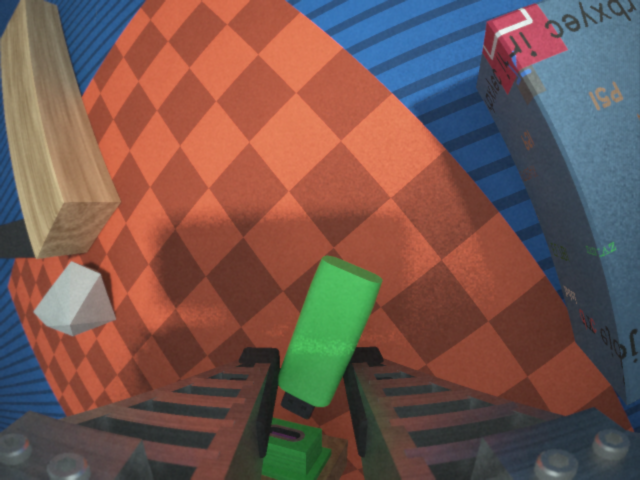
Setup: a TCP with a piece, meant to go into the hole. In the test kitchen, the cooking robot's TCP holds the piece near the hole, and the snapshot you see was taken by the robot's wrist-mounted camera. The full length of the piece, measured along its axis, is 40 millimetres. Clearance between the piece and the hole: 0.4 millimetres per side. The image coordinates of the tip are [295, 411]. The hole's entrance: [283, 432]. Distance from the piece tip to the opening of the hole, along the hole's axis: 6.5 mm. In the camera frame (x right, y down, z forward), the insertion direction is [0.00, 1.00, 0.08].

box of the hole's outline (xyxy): [267, 426, 300, 439]
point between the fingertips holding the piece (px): [311, 362]
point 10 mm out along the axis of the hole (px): [282, 400]
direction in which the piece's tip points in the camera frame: [-0.32, 0.92, 0.21]
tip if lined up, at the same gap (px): [282, 412]
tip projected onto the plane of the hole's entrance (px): [295, 431]
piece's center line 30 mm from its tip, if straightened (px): [292, 296]

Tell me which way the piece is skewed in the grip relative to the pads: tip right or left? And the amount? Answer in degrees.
left, 19°

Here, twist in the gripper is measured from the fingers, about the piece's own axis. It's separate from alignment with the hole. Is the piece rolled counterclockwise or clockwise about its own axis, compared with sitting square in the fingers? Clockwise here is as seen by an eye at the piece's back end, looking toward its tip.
clockwise

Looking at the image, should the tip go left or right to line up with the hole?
left

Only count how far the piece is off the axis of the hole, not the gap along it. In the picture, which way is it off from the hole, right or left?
right

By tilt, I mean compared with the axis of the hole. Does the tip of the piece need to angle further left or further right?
Further right

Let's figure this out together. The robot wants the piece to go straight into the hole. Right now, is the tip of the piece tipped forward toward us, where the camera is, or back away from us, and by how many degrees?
Back away from us, 10 degrees.

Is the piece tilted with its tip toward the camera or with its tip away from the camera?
It's tilted 10° with its tip away from the camera.
